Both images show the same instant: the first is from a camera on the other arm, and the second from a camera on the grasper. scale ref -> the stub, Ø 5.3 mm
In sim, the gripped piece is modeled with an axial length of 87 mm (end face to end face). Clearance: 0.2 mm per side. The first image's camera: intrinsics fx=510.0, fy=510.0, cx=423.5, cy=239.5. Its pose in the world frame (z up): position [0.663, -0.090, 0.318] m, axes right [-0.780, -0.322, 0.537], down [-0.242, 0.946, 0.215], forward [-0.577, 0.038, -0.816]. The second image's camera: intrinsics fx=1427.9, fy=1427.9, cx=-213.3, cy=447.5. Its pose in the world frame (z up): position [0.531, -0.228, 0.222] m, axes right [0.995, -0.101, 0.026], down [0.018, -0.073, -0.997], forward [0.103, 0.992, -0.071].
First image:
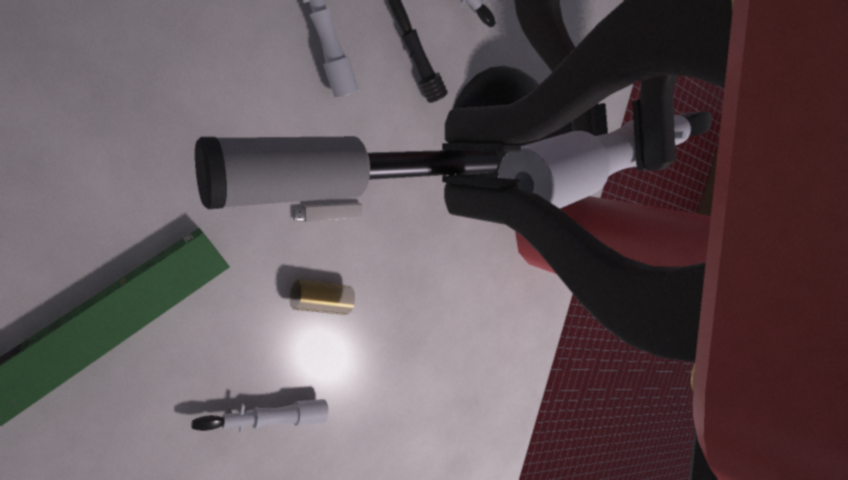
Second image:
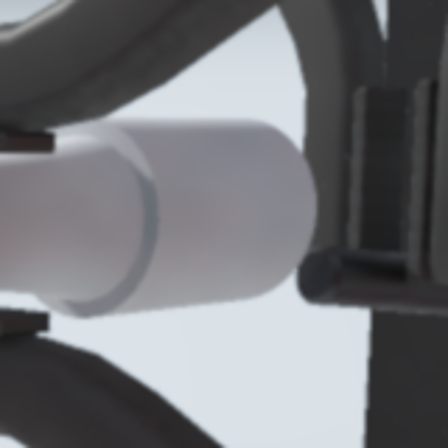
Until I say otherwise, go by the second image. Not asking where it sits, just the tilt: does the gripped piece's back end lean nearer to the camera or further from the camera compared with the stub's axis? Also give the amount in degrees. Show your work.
If it were straight, the gripped piece would be seen about 46° from end-on
It's seen about 36° from end-on
Its back end leans 46 - 36 = 10° nearer to the camera, so its leading end points further from the camera
Answer: 10° nearer

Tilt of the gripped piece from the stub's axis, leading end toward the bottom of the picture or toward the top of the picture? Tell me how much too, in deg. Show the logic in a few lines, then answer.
Leading end at [237, 210]
20 mm back along its center line: [85, 218]
If it were straight, that would be at [57, 190]
The difference has a component of 25.9 px toward the bottom of the picture
At about 12.47 px/mm, that's 25.9 / 12.47 = 2.1 mm
Its back end leans asin(2.1 / 20) = 6° that way, so its leading end points toward the top of the picture
Answer: 6° up

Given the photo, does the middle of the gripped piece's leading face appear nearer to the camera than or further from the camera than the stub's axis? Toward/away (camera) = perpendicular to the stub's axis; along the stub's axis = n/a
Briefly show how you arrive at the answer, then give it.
The second image: leading end at [237, 210], stub at [313, 275]
The first image: leading end at [524, 183], stub at [492, 160]
Let g be the gap along the axis, d the offset away from the second image's camera, and s the offset downward in the second image
s ≈ -5.0 mm
In the second image it looks 7.1 mm out along the axis: 0.68 g + 0.73 d + 0.02 s = 7.1
In the first image it looks 5.4 mm across the axis (down is positive): 1.0 d + 0.01 s = 5.4
Solving: g = 4.7 mm, d = 5.4 mm
Answer: Further

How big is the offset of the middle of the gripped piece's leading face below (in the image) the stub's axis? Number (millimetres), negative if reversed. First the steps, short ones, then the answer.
Leading end at [237, 210], stub at [313, 275]
Gap along the axis ≈ 4.7 mm
Pushed straight on, it lands at [276, 214]
Its miss has a component of 57.0 px toward the top of the picture
Scale that way ≈ 11.42 px/mm
Offset = 57.0 / 11.42 = 5.0 mm
Answer: -5.0
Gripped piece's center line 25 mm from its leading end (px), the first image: [590, 160]
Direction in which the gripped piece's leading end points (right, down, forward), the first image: [-0.77, 0.30, -0.56]
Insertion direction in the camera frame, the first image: [-0.85, 0.11, -0.51]
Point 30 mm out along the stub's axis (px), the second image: [36, 251]
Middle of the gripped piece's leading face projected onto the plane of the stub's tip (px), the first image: [507, 185]

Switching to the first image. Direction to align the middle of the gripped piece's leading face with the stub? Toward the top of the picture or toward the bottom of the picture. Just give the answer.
Up
